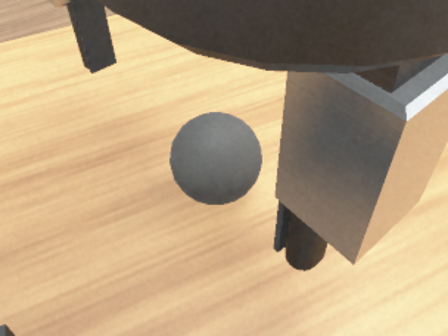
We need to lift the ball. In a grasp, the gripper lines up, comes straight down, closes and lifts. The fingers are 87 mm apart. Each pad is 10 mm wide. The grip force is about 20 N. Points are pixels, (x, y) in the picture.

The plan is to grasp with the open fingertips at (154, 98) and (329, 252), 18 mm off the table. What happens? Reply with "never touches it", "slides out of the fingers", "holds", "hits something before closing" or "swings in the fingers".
holds
